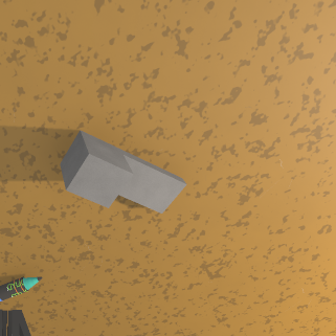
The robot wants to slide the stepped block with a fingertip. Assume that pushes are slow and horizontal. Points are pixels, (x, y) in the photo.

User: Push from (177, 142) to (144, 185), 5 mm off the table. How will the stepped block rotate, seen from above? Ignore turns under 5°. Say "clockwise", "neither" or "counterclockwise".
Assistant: clockwise

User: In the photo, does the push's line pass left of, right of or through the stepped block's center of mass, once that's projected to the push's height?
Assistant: Right of it

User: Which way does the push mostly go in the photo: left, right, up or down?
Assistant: down
